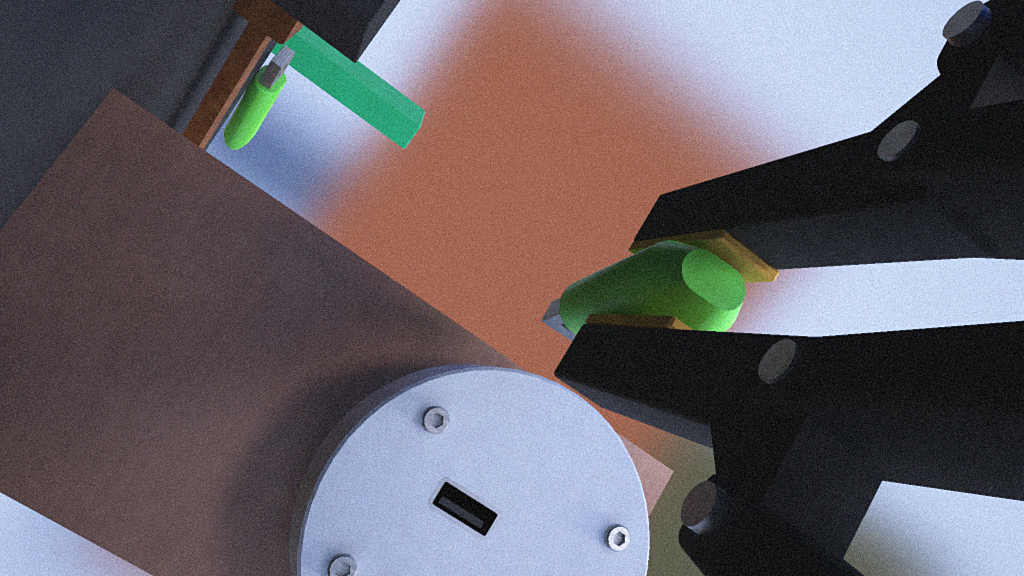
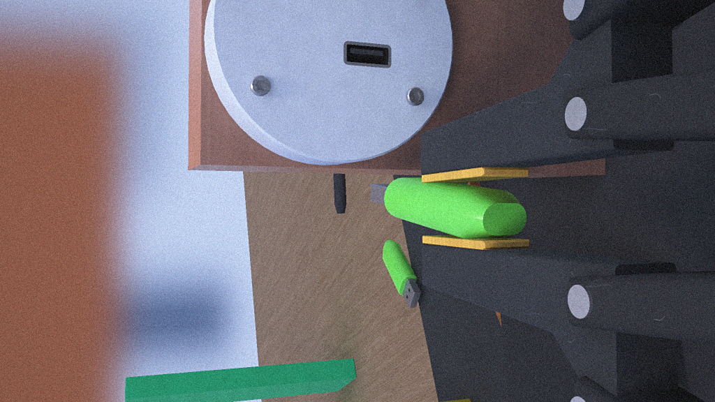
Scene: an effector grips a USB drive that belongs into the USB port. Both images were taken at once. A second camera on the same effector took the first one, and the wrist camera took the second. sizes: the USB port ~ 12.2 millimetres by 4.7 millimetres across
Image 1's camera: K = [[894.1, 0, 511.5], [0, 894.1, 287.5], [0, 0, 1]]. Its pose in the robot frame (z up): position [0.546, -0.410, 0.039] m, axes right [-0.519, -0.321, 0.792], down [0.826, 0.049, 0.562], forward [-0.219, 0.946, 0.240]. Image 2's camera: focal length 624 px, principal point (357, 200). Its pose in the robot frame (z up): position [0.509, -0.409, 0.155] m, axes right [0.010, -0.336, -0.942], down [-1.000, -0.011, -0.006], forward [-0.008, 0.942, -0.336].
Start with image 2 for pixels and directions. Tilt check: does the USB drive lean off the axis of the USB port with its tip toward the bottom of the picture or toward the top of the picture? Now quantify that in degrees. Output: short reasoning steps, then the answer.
Tip at (391, 192)
30 mm back along its center line: (452, 206)
If it were straight, that would be at (444, 191)
The difference has a component of 16.7 px toward the bottom of the picture
At about 4.55 px/mm, that's 16.7 / 4.55 = 3.7 mm
Its back end leans asin(3.7 / 30) = 7° that way, so its tip points toward the top of the picture
Final answer: 7° up

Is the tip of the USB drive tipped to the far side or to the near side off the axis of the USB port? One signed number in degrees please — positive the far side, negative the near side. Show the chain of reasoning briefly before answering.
Tip at (391, 192)
30 mm back along its center line: (452, 206)
If it were straight, that would be at (444, 191)
The difference has a component of 3.9 px to the far side
At about 4.16 px/mm, that's 3.9 / 4.16 = 0.9 mm
Its back end leans asin(0.9 / 30) = 2° that way, so its tip points to the near side
Final answer: -2

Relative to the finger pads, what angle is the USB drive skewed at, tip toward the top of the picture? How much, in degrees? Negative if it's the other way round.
+8

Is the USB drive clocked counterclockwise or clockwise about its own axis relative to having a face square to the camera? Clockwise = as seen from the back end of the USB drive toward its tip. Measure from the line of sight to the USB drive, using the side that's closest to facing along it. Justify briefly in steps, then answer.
Across its tip, its midline runs from (390, 200) to (391, 183)
Square to the camera, that would run from (389, 200) to (393, 183)
So it's rolled about 12° counterclockwise
Final answer: Counterclockwise

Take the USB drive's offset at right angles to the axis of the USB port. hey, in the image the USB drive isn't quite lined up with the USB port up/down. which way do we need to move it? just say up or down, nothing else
up

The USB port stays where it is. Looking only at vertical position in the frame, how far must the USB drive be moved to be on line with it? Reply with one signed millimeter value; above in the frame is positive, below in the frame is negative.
+36.9 mm
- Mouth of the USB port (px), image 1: (465, 508)
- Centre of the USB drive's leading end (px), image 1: (572, 328)
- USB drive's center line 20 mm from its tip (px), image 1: (619, 312)
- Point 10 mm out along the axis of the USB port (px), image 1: (480, 519)
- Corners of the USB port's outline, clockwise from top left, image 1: (445, 480), (498, 514), (485, 536), (431, 503)
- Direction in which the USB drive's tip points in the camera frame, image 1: [-0.32, 0.17, 0.93]
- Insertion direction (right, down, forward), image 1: [-0.32, 0.05, 0.95]
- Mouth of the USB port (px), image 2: (367, 54)
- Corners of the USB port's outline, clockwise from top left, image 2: (346, 44), (388, 48), (388, 65), (346, 61)
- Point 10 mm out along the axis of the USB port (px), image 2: (381, 46)
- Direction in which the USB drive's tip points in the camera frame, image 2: [-0.40, -0.12, 0.91]
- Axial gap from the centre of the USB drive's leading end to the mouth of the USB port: 9.2 mm
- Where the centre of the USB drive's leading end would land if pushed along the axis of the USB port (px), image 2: (378, 192)
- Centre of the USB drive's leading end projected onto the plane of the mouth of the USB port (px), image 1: (554, 328)

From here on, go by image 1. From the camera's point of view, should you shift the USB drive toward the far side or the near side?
The near side

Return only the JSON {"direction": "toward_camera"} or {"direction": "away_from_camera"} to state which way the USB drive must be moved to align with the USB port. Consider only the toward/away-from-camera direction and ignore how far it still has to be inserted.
{"direction": "toward_camera"}
